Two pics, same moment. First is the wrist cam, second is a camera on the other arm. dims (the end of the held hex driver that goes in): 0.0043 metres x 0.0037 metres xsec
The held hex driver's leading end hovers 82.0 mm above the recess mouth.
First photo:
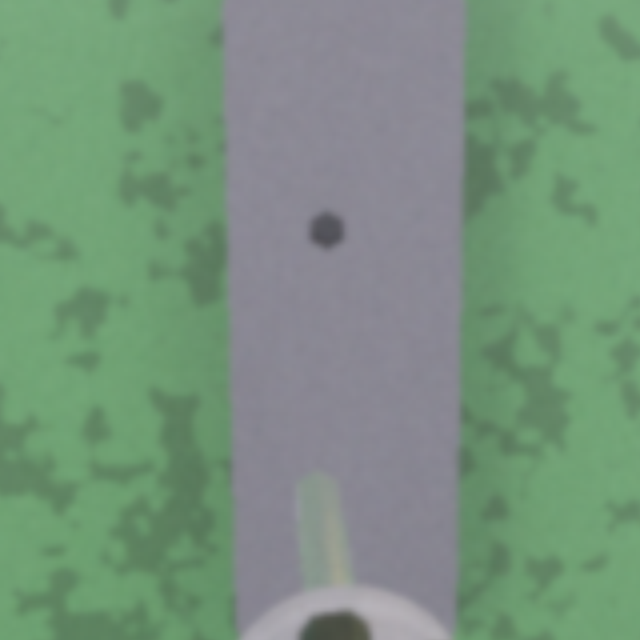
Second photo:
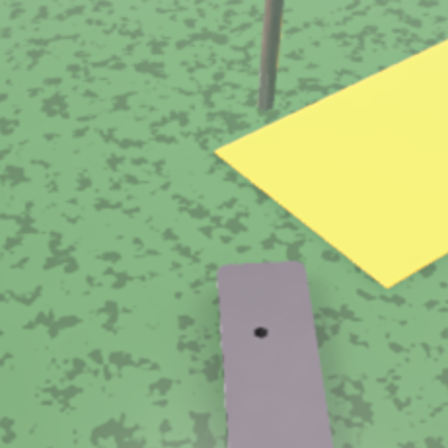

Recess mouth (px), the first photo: [326, 230]
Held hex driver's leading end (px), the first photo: [316, 490]
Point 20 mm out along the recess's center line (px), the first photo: [324, 276]
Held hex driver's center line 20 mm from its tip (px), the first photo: [327, 573]
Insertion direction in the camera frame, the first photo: [0.00, -0.40, 0.92]
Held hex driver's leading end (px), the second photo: [265, 106]
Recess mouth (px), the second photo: [261, 332]
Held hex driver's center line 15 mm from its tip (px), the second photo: [270, 49]
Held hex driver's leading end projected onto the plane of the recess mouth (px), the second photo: [262, 339]
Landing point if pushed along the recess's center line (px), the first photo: [328, 252]

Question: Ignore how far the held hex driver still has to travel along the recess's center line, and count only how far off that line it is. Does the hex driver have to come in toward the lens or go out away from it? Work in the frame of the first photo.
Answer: in

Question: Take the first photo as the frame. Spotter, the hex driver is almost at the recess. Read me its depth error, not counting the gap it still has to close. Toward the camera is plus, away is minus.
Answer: -2.7 mm

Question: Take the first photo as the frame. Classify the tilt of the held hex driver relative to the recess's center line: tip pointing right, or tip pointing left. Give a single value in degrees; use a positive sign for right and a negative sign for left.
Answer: -4

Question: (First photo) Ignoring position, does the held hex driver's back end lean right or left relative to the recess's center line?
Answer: Right

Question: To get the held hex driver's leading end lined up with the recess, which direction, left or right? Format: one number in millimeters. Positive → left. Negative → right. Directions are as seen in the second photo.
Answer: 0.4
